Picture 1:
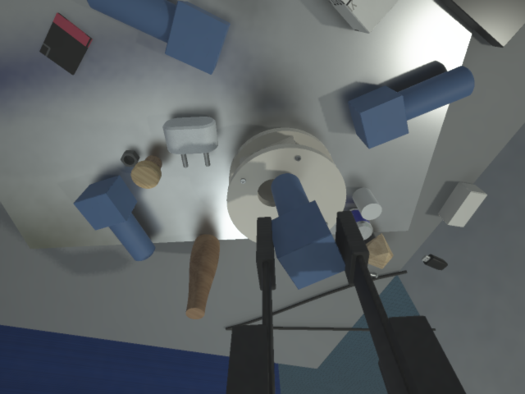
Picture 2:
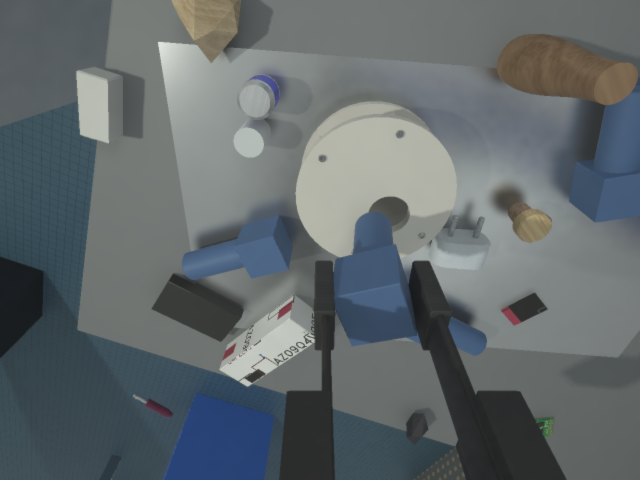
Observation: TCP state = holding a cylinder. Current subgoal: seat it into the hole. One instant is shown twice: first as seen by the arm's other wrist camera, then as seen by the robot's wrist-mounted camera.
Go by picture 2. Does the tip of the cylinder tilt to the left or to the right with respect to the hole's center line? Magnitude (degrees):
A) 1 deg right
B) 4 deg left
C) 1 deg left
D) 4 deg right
D
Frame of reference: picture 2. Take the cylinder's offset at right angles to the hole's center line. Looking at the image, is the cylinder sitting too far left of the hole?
Yes
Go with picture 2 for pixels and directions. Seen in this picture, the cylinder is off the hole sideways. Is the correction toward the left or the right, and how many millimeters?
Toward the right, 11.2 mm
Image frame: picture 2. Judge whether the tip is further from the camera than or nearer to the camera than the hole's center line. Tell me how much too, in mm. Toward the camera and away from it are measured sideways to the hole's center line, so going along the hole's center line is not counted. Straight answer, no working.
Further, 4.8 mm
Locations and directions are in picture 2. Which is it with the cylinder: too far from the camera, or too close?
Too far from the camera, 4.8 mm.
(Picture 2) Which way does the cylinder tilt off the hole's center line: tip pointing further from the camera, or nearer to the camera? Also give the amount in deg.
Further, 2 deg
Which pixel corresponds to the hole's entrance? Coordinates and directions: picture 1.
(273, 193)
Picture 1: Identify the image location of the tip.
(285, 185)
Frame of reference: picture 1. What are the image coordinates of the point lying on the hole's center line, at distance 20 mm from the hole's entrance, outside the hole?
(275, 207)
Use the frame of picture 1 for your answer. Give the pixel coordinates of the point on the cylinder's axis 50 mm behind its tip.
(299, 225)
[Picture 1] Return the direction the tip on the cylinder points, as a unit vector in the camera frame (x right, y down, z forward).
[-0.12, -0.55, 0.82]
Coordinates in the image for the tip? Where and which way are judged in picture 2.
(373, 226)
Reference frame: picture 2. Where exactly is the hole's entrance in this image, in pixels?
(388, 215)
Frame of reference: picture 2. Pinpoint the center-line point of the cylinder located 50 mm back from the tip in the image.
(373, 273)
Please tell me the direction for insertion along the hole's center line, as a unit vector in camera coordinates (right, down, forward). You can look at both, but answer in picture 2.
[0.04, -0.54, 0.84]
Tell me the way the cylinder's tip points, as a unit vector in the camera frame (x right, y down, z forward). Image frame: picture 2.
[0.12, -0.52, 0.85]
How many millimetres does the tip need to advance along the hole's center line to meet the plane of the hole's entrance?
2.0 mm
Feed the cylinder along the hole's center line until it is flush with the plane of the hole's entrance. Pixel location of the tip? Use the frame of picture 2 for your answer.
(372, 225)
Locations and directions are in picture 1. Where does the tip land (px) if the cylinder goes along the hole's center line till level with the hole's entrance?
(285, 183)
